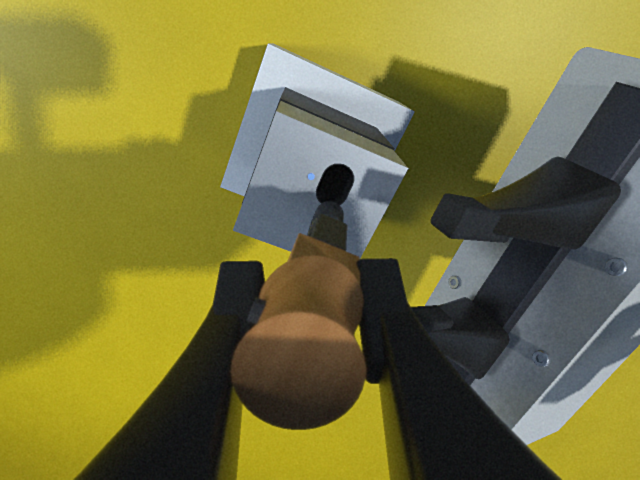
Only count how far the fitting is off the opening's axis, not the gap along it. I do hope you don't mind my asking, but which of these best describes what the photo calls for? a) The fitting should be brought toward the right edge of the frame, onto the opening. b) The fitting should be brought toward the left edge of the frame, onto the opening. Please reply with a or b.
a

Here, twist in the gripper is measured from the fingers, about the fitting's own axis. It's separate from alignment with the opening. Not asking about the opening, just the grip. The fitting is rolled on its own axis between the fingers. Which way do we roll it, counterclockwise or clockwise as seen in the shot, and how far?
Counterclockwise, 22.1°

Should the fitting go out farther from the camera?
No

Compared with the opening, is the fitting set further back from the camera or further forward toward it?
Further back

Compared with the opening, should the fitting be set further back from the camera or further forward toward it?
Further forward

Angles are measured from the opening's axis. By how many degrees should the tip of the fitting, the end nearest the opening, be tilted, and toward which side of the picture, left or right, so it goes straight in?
5.9° to the left

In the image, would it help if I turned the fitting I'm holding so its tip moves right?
No

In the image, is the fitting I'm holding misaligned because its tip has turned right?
Yes

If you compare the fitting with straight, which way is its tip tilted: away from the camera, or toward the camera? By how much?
Away from the camera, 3.9 degrees

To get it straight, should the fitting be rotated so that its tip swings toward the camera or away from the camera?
Toward the camera
